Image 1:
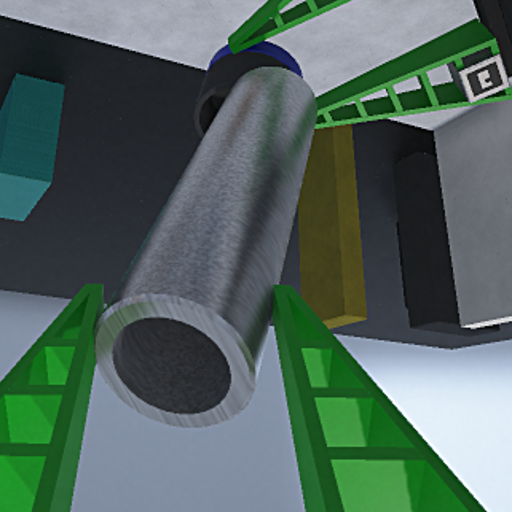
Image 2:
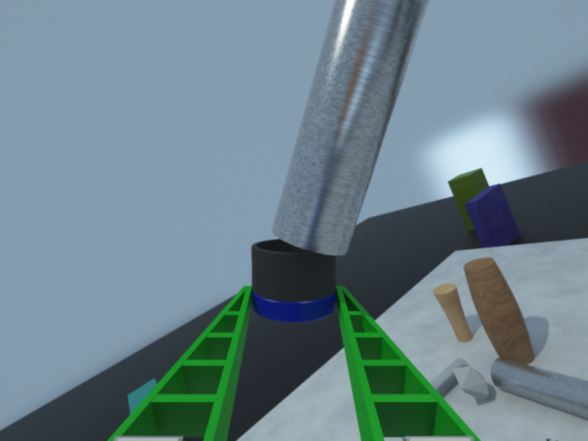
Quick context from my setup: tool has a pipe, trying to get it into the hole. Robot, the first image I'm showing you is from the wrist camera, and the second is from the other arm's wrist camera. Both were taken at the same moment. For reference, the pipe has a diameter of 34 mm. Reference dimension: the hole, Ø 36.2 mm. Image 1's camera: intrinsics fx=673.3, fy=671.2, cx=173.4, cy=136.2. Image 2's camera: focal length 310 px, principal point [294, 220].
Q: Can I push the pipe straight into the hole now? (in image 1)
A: No. Swing the pipe's rear end 4 deg right and 16 deg farther from the camera, pivoting on its tip. Shift the pipe 9.3 mm left and 14.6 mm farther from the camera. Then push it straight in.
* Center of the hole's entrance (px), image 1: [243, 123]
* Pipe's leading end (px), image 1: [271, 109]
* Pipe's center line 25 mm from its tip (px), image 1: [261, 136]
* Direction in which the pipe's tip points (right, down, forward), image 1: [0.27, -0.41, 0.87]
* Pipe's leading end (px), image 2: [309, 239]
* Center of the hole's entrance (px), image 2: [294, 244]
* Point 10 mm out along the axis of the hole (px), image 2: [294, 224]
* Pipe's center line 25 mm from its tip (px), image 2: [325, 184]
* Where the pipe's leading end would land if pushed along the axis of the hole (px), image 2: [309, 251]
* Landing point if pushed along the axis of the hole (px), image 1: [273, 101]
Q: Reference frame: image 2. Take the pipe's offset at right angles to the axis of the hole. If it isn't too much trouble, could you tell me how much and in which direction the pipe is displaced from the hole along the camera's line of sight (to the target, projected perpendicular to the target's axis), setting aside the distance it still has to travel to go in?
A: 15.9 mm toward the camera
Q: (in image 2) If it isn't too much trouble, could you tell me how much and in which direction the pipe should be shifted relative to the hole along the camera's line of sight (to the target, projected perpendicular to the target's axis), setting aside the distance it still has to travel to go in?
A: 15.9 mm away from the camera
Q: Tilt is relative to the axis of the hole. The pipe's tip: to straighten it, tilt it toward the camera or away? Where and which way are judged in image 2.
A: Toward, by 6°.
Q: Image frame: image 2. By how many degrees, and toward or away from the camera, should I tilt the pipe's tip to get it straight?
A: 6 degrees, toward the camera.
